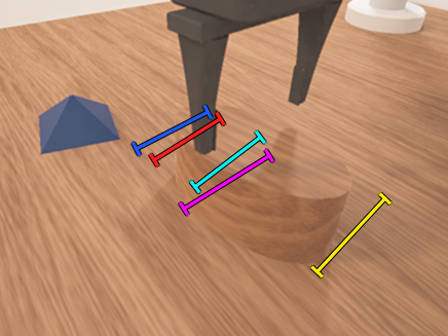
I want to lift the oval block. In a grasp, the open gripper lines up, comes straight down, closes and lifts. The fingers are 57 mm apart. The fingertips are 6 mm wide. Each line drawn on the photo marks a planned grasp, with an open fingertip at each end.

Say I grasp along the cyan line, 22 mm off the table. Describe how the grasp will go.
It's held firmly, and lifts cleanly.
